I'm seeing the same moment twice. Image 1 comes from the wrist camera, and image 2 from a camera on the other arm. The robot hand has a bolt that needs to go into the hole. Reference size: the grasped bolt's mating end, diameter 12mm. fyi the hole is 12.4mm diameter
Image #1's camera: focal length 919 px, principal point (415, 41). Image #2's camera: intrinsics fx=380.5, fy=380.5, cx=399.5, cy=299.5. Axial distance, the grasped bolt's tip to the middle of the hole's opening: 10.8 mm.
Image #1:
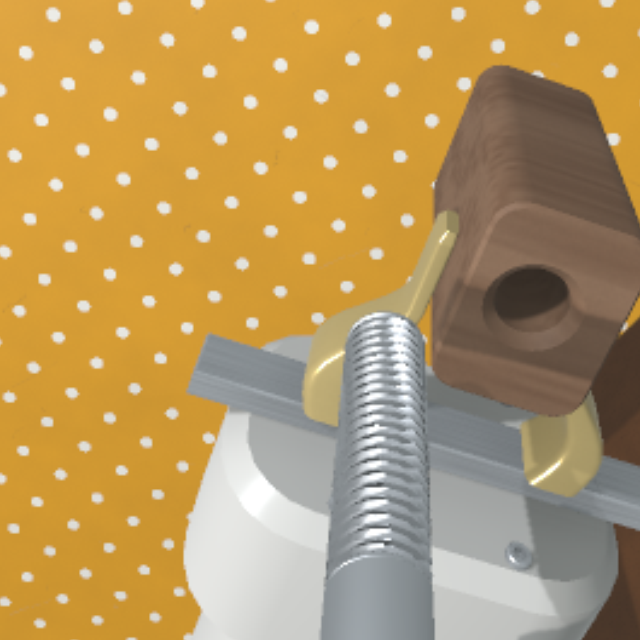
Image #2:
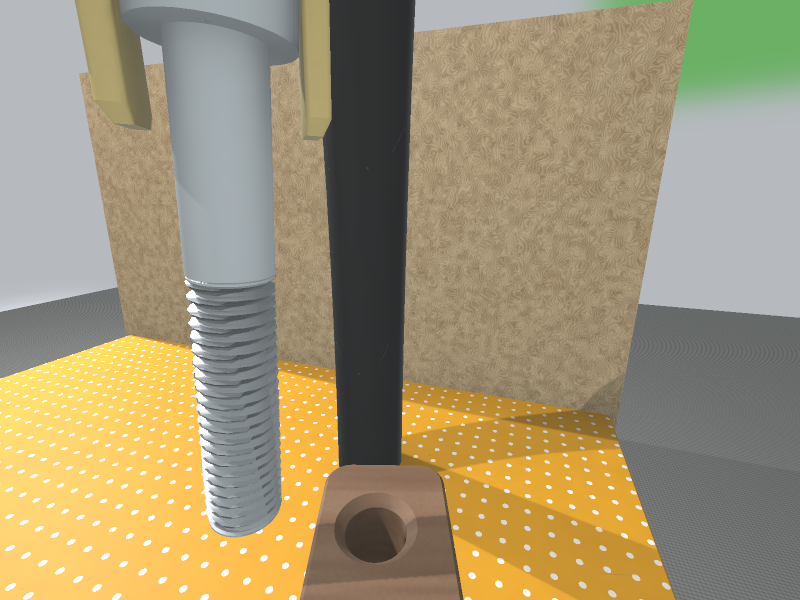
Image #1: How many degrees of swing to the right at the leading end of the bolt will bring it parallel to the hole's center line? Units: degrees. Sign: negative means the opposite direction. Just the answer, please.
2
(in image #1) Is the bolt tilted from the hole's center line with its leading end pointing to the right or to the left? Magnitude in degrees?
left, 2 degrees
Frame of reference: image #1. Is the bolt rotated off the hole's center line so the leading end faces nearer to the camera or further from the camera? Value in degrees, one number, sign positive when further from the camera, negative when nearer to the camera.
0
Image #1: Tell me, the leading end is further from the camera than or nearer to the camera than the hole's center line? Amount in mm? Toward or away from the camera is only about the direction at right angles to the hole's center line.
nearer, 2.3 mm
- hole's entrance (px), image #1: (533, 308)
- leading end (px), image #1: (384, 342)
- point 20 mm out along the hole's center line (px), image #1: (547, 396)
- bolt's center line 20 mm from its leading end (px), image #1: (382, 443)
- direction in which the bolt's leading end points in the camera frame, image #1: [-0.01, -0.34, 0.94]
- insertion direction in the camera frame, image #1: [0.03, -0.34, 0.94]
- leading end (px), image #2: (245, 509)
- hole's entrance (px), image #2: (376, 525)
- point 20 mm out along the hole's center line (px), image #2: (377, 441)
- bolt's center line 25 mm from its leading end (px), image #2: (238, 379)
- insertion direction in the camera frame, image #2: [-0.03, 0.95, 0.31]
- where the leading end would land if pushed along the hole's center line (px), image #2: (251, 555)
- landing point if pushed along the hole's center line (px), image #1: (388, 298)
